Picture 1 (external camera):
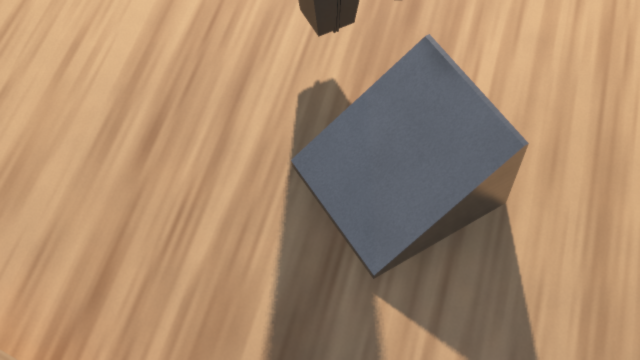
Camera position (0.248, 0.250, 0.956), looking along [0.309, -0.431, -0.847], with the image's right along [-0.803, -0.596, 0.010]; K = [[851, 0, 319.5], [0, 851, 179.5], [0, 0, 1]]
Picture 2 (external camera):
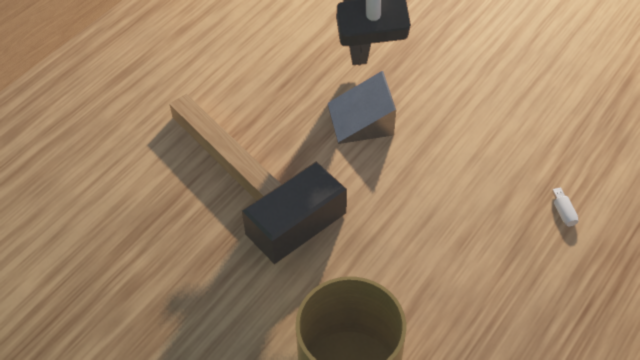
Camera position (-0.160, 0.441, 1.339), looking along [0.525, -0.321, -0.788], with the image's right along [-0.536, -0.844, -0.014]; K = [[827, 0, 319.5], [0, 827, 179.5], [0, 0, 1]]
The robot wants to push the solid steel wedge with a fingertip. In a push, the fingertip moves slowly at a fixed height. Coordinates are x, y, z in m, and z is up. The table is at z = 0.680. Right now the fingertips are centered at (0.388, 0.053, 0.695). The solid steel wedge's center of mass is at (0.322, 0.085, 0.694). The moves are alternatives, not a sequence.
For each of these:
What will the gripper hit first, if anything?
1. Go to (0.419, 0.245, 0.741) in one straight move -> Nothing
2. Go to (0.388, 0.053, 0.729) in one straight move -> Nothing
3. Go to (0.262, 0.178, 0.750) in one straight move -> Nothing
